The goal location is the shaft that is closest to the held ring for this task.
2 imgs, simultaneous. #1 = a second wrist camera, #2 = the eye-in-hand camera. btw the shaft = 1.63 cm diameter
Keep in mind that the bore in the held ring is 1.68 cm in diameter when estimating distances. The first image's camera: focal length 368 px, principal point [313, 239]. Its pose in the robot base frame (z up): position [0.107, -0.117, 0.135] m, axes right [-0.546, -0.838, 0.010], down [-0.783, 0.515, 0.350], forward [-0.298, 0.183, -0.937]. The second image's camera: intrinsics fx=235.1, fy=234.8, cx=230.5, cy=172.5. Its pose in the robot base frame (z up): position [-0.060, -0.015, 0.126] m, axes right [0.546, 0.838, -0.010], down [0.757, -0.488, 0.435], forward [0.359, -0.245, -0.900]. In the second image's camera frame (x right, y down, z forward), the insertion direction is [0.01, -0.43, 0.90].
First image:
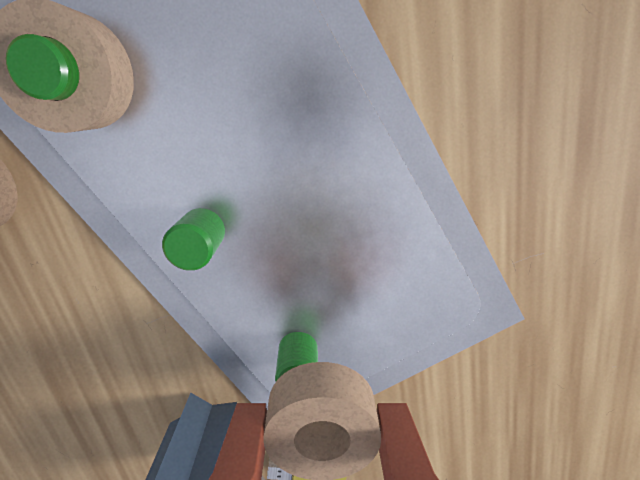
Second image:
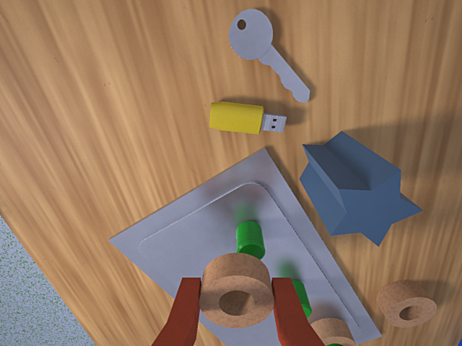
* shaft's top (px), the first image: [296, 380]
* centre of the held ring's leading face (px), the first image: [321, 402]
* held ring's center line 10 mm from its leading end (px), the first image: [321, 428]
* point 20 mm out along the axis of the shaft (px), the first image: [294, 425]
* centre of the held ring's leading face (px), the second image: [236, 278]
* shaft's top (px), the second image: [251, 253]
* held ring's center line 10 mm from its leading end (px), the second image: [236, 295]
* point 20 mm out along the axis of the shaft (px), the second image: [253, 284]
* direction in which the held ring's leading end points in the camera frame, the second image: [0.00, -0.39, 0.92]
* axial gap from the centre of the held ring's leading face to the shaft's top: 14.1 mm
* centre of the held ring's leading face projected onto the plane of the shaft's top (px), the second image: [235, 258]
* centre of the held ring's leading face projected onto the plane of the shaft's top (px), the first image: [320, 373]
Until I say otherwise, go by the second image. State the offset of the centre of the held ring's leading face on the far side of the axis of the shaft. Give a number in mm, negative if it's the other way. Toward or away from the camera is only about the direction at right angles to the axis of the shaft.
2.8
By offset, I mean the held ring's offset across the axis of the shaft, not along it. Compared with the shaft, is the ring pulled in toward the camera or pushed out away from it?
Pushed out
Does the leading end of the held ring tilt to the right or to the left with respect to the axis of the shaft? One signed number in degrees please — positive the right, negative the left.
-0.7
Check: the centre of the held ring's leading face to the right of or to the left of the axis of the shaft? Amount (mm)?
left, 8.9 mm
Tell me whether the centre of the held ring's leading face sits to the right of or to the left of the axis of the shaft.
left
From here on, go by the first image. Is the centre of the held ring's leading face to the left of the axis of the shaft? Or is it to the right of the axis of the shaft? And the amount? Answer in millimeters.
right, 8.7 mm
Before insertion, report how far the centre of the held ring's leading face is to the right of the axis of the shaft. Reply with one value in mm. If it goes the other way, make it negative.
8.7
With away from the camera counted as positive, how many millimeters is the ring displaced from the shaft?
-3.4 mm
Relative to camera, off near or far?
Near
